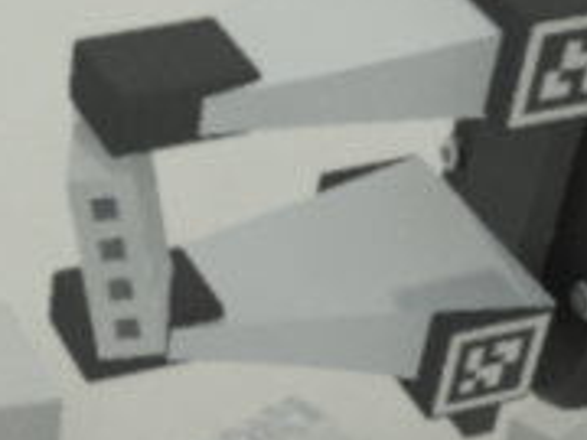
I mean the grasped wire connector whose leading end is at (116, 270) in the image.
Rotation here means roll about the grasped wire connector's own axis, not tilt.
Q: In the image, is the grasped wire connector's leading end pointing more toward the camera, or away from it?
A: Toward

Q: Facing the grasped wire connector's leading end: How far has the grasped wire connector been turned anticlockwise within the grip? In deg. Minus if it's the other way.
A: 14

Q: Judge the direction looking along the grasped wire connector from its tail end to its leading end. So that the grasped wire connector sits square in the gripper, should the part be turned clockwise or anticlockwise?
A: Anticlockwise

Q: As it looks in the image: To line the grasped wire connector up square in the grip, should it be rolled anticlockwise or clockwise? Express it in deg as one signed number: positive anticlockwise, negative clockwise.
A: -14

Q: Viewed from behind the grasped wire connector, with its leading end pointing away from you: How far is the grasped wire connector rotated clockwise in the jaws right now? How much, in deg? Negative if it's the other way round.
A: 14
